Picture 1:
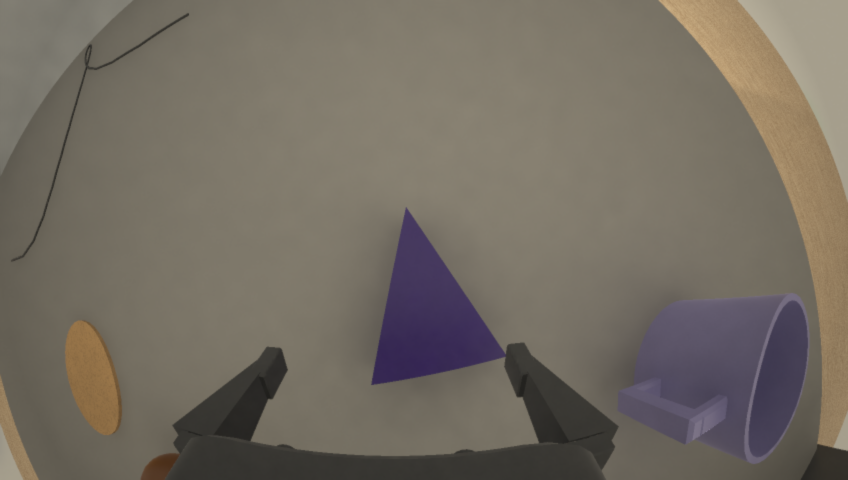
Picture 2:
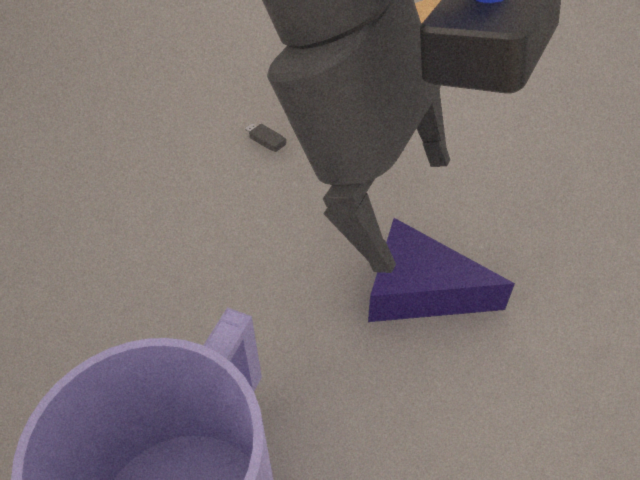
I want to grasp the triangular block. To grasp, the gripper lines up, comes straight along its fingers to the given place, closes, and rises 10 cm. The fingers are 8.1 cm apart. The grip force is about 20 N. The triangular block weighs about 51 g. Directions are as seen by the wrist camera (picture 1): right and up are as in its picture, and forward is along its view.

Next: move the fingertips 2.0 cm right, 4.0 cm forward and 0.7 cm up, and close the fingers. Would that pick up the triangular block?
Yes.

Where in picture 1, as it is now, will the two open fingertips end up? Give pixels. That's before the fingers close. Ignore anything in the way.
(358, 319) and (525, 311)

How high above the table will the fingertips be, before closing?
1.0 cm
